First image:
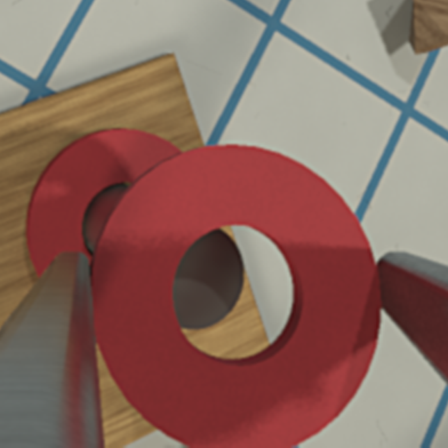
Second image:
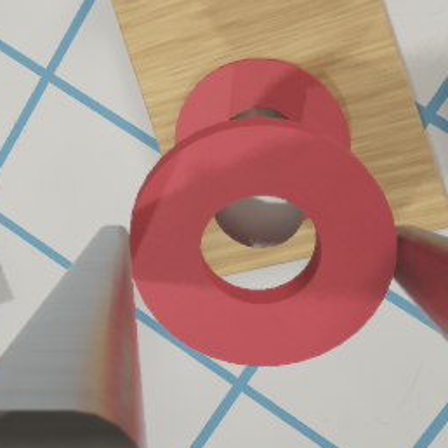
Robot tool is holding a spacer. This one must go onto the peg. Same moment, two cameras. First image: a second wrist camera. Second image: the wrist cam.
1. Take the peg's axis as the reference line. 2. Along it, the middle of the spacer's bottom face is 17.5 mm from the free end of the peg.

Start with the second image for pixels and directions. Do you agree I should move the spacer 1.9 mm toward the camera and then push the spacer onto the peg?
Not yet. Swing the spacer's tail end 9° left and 7° toward the camera, pivoting on its leading end. Then make that move, and push it straight on.
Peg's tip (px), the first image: (196, 275)
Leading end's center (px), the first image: (230, 289)
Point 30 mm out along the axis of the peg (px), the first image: (261, 319)
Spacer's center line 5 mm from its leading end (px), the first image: (237, 294)
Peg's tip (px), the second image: (257, 202)
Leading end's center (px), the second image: (257, 237)
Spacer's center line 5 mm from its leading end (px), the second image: (260, 249)
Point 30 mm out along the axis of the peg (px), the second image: (255, 253)
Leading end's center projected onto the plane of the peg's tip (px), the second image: (258, 210)
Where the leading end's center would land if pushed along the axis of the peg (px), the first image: (195, 267)
